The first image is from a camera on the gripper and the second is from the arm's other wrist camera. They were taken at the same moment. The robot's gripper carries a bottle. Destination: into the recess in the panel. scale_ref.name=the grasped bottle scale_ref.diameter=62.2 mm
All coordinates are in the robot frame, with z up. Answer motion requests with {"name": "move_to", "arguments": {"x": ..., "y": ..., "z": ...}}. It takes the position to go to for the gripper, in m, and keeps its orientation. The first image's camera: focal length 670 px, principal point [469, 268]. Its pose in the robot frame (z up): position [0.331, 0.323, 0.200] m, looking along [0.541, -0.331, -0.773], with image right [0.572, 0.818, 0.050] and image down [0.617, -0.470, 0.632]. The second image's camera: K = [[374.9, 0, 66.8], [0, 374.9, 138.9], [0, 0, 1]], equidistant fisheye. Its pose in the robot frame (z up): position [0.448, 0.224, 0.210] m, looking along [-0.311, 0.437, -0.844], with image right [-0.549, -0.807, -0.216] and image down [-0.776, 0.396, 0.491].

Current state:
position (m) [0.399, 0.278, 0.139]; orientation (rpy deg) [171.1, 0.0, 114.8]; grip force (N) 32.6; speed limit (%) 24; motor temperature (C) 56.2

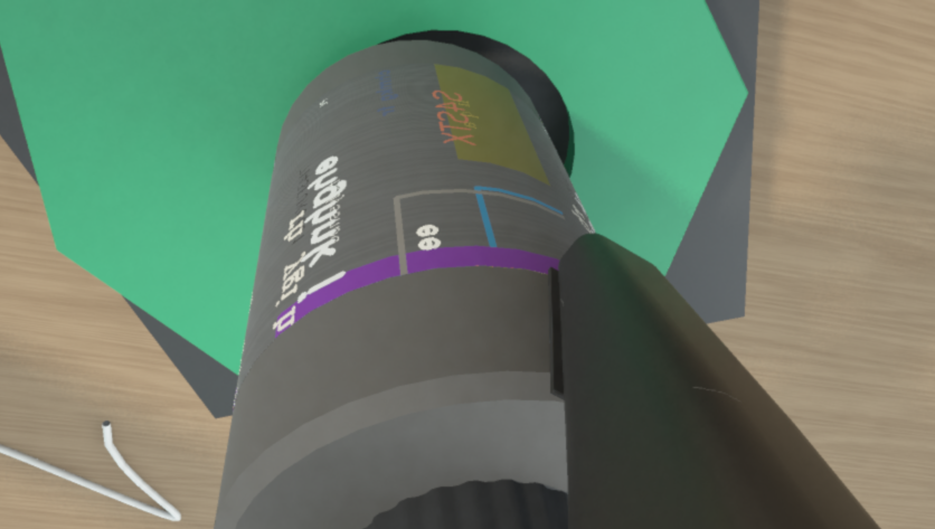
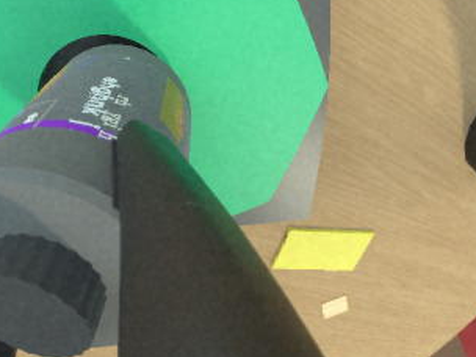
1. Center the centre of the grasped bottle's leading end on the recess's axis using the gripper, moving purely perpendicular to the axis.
{"name": "move_to", "arguments": {"x": 0.404, "y": 0.283, "z": 0.139}}
